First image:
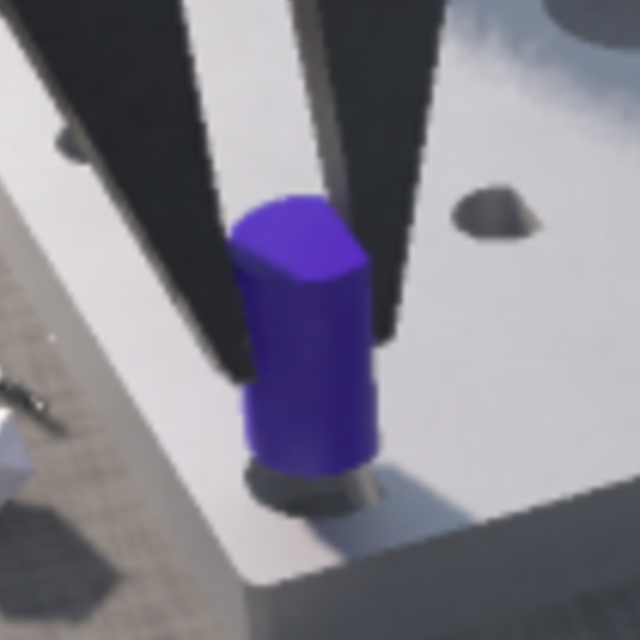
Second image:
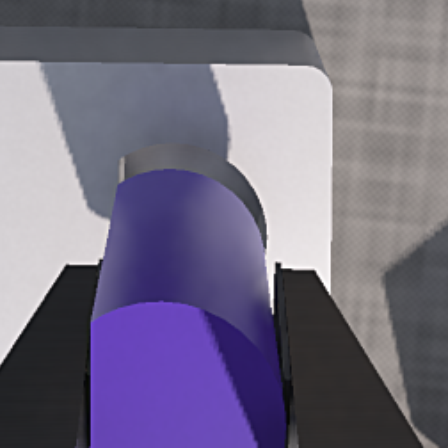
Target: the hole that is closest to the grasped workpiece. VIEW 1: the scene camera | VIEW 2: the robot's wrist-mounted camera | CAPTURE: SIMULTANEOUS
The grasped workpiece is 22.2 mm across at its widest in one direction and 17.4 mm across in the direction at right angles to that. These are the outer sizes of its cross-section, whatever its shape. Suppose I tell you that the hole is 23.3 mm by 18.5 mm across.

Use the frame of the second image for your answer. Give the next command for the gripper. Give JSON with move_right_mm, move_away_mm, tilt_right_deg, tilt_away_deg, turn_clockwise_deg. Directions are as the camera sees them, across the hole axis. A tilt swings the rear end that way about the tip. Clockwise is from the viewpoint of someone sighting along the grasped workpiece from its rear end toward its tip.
{"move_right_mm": 0.1, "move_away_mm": -0.1, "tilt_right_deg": 0, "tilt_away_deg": 0, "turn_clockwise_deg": 0}
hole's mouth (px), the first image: (321, 471)
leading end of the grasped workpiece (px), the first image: (318, 431)
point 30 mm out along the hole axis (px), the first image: (308, 307)
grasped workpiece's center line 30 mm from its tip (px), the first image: (305, 264)
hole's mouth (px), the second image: (173, 235)
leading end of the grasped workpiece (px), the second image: (170, 261)
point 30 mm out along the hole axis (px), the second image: (166, 355)
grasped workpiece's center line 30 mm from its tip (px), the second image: (162, 396)
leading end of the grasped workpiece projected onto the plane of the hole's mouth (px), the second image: (172, 236)
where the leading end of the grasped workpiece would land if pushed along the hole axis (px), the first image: (321, 471)
